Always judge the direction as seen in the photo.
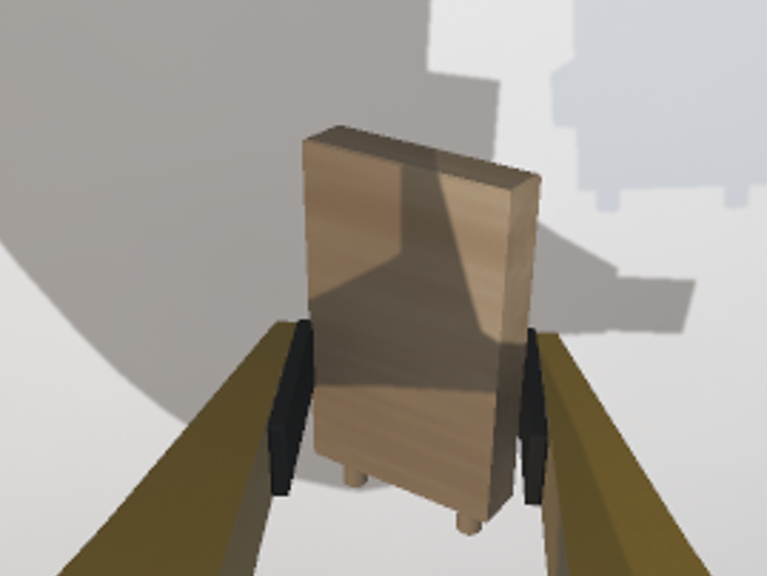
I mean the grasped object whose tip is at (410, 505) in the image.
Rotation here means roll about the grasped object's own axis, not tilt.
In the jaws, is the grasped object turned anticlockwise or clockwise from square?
Clockwise

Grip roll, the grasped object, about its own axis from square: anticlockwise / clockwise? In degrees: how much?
Clockwise, 31°
